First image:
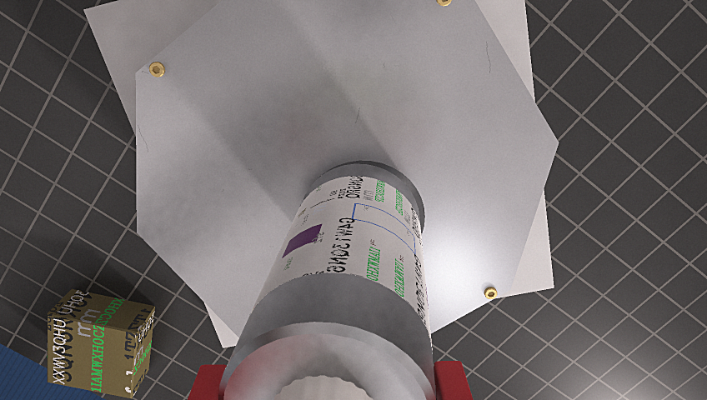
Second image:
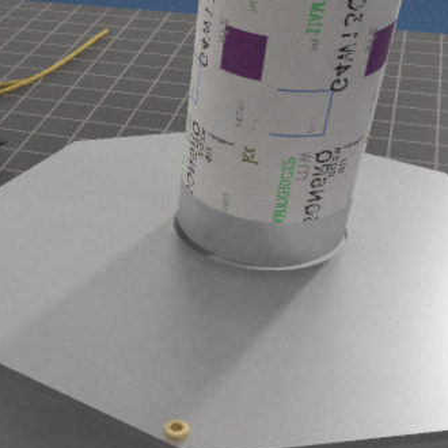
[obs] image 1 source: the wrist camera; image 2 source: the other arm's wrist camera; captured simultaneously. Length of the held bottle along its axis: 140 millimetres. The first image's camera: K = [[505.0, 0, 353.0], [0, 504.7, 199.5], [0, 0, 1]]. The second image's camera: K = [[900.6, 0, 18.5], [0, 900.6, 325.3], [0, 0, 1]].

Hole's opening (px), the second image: [258, 224]
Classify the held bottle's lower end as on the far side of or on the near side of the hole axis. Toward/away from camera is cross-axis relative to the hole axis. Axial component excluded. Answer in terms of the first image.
Near side
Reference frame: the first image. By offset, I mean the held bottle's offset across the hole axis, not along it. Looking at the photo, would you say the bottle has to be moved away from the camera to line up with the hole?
Yes
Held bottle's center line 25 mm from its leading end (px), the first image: [355, 241]
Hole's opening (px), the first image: [363, 219]
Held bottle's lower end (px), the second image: [259, 223]
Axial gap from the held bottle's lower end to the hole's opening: 1.7 mm
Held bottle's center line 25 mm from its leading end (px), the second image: [269, 162]
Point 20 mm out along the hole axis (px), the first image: [362, 237]
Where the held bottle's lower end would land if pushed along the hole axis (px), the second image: [258, 227]
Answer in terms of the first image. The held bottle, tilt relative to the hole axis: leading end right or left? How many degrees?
3° right
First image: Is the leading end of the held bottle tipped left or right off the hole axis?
Right
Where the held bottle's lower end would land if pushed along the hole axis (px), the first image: [359, 217]
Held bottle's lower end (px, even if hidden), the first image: [359, 218]
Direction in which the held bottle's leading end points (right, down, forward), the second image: [0.02, 0.77, 0.64]
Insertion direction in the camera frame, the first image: [0.03, -0.38, 0.92]
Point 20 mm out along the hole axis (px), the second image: [265, 175]
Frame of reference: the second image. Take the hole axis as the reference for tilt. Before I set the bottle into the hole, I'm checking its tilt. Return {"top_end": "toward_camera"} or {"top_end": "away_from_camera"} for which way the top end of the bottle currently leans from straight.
{"top_end": "toward_camera"}
